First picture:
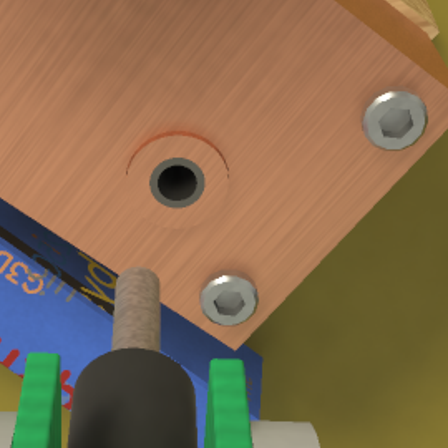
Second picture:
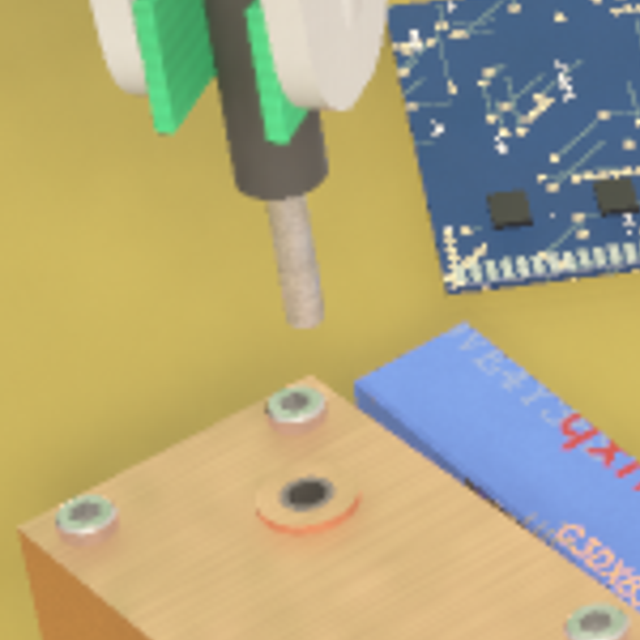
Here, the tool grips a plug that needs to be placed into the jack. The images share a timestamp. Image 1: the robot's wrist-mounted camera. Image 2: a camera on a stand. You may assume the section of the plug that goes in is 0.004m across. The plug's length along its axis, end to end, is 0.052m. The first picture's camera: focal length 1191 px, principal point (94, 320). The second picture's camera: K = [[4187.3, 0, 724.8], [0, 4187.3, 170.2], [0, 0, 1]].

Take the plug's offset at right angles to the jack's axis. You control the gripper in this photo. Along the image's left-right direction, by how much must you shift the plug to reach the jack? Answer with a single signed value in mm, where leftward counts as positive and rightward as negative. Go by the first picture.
-4 mm
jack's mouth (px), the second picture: (307, 494)
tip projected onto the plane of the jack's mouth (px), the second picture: (337, 504)
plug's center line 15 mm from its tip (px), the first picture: (134, 377)
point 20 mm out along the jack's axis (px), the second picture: (280, 340)
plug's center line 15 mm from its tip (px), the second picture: (285, 199)
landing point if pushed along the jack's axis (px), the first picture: (141, 172)
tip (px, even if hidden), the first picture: (138, 282)
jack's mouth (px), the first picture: (177, 183)
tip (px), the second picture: (306, 321)
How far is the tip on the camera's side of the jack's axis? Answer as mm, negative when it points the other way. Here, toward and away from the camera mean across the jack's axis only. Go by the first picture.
1
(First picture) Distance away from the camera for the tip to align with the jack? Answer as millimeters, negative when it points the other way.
1
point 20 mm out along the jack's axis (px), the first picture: (179, 275)
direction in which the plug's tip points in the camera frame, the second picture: [0.08, 0.83, 0.55]
